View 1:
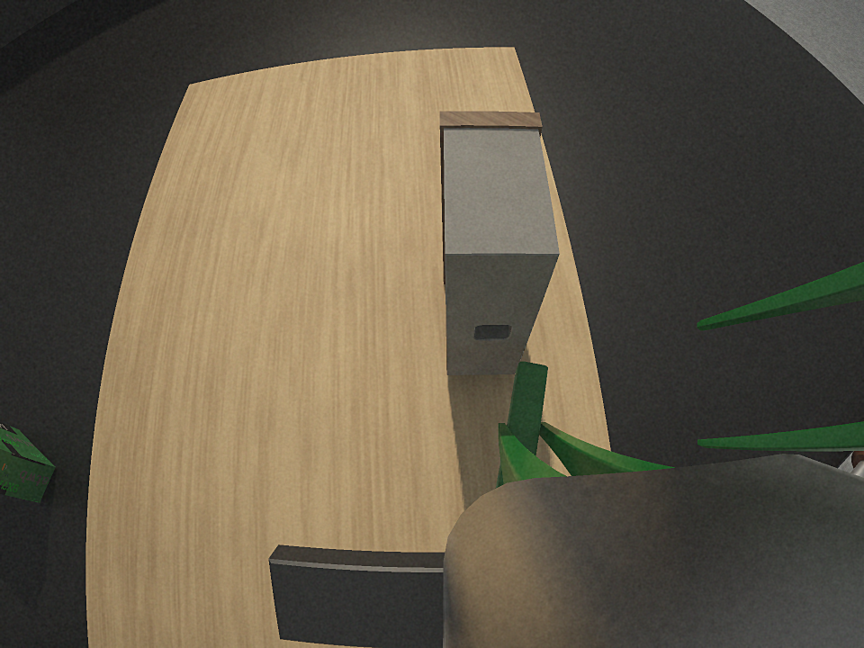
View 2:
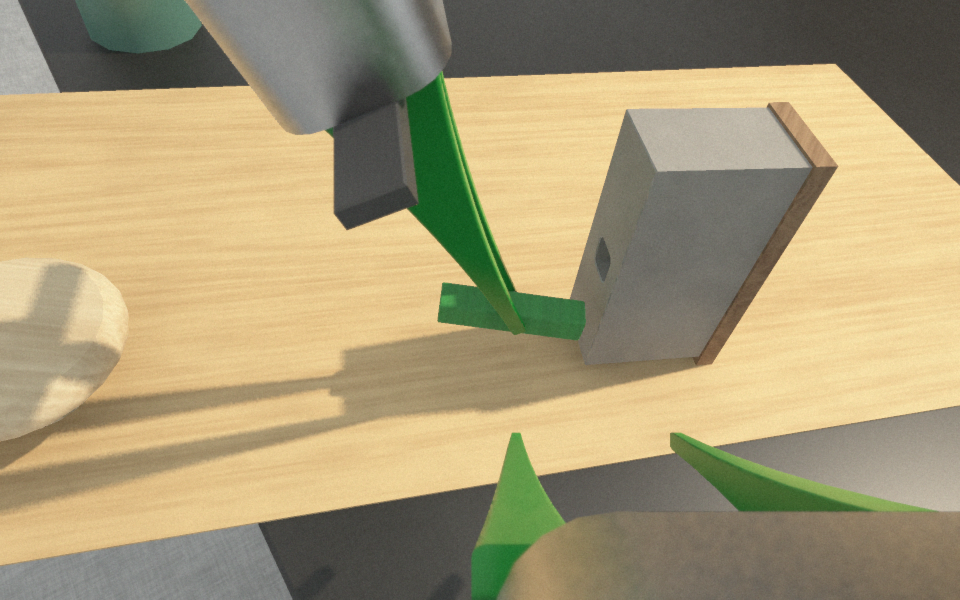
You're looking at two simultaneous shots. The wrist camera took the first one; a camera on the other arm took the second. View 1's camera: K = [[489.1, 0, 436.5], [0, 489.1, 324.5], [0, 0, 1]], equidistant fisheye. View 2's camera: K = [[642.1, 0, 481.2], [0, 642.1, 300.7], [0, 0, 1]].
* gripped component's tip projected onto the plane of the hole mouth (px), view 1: (530, 347)
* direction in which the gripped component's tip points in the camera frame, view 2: [0.99, 0.13, 0.06]
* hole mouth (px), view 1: (492, 332)
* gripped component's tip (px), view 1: (531, 368)
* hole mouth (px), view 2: (602, 259)
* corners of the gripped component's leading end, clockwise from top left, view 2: (584, 300), (585, 324), (578, 341), (577, 318)

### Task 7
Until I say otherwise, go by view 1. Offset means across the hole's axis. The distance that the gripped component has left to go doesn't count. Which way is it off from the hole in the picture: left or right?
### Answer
Right

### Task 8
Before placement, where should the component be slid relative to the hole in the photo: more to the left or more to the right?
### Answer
It should be slid more to the left.
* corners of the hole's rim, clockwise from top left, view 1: (475, 325), (512, 325), (508, 339), (473, 340)
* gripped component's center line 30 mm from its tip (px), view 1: (521, 437)
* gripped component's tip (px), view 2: (581, 321)
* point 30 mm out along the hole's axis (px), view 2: (527, 263)
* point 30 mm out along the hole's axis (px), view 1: (496, 407)

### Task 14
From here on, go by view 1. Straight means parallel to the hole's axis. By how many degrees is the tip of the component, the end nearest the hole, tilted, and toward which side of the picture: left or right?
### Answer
11° to the right

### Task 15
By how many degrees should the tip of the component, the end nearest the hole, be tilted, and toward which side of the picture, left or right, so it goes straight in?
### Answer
11° to the left
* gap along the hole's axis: 9 mm

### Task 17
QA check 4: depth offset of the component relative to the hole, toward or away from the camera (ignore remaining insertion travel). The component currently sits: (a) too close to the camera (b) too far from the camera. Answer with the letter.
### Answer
b

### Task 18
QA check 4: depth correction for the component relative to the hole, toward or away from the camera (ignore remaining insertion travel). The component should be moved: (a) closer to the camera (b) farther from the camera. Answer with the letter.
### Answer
a
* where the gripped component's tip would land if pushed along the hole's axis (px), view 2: (604, 319)

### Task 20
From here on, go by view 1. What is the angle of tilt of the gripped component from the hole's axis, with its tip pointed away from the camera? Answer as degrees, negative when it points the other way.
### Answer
4

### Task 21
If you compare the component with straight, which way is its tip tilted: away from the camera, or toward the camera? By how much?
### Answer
Away from the camera, 4 degrees

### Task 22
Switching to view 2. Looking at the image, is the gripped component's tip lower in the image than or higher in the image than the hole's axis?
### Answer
lower
